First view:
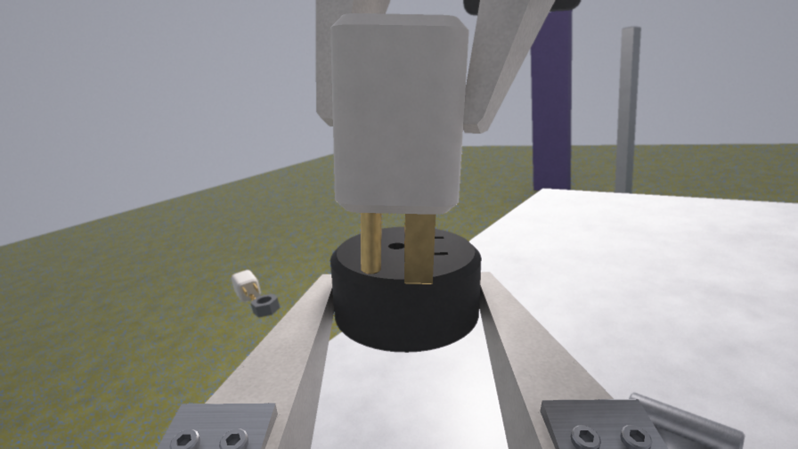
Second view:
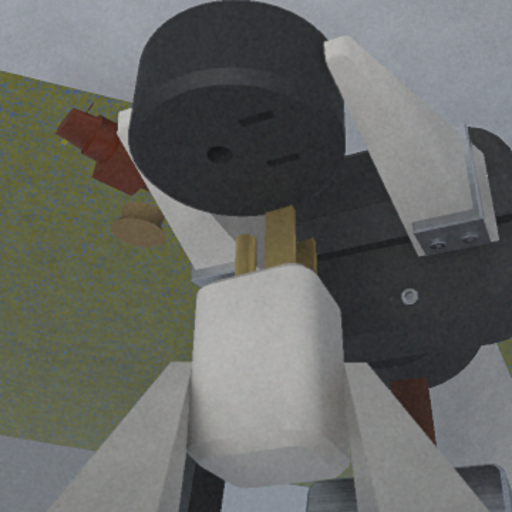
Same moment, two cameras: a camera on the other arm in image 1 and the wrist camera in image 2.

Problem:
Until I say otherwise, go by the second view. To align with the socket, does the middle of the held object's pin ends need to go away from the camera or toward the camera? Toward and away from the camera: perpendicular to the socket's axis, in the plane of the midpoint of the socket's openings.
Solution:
Toward
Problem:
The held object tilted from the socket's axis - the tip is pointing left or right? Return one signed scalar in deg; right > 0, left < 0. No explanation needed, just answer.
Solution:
-1
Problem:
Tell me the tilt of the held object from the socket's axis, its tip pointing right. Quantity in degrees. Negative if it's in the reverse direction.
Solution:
-1
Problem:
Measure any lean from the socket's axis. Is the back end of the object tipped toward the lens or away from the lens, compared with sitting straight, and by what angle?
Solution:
Toward the lens, 3°
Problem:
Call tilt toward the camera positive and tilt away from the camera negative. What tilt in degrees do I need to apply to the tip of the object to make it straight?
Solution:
+3°
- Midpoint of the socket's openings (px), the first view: (416, 245)
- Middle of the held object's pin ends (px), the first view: (395, 271)
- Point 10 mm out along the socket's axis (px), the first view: (416, 213)
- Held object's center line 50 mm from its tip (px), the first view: (399, 44)
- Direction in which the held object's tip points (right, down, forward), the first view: [-0.02, 0.96, 0.28]
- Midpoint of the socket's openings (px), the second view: (246, 147)
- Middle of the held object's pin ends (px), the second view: (269, 232)
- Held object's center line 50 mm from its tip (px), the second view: (269, 448)
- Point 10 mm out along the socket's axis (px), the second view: (244, 188)
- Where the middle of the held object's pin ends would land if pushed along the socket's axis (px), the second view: (270, 220)
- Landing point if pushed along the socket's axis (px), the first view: (396, 283)
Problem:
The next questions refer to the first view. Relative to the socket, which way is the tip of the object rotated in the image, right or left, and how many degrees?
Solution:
Left, 2 degrees
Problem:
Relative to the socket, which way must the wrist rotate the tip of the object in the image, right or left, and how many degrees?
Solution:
Right, 2 degrees
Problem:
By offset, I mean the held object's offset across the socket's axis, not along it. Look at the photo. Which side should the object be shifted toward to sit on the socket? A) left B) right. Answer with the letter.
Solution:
B
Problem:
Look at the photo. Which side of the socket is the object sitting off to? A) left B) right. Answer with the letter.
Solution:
A
